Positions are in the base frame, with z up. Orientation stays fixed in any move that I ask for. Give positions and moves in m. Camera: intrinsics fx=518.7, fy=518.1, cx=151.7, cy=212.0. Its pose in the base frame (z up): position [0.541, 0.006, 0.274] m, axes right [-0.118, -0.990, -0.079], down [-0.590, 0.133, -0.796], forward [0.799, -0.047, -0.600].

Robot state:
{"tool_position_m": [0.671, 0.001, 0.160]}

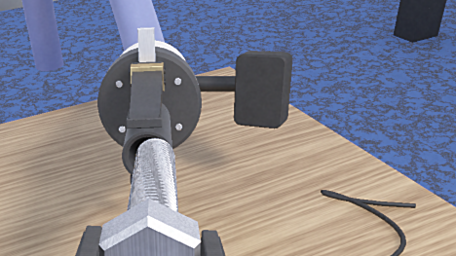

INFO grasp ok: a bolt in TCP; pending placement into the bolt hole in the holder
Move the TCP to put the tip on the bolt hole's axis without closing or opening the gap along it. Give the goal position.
[0.671, 0.006, 0.155]
